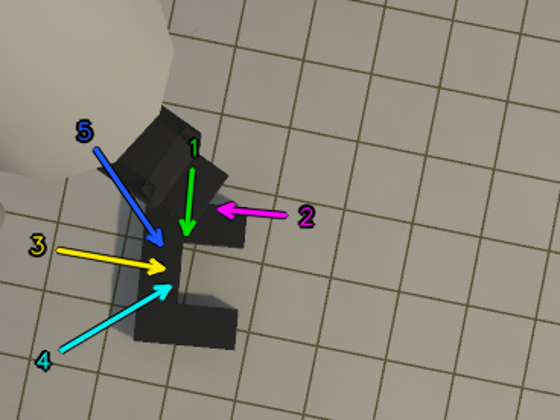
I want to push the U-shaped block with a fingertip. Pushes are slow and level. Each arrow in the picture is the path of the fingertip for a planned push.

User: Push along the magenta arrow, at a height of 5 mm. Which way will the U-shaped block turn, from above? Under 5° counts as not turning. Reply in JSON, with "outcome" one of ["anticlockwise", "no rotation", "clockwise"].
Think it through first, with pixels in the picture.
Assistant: The push goes from [284, 215] to [220, 209].
In the picture, it goes mostly left.
The center of mass is at [183, 273].
The push's line passes above the center of mass.
Pushing left, above the center of mass, turns it counterclockwise.
Answer: {"outcome": "anticlockwise"}
